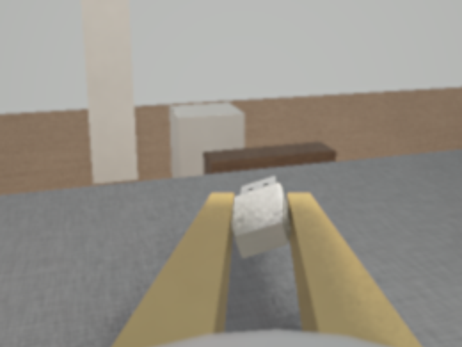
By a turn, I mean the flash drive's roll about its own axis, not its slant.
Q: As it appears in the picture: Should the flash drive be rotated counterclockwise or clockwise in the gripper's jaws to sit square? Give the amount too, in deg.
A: clockwise, 19°
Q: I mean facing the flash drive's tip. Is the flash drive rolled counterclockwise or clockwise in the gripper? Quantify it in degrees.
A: clockwise, 19°
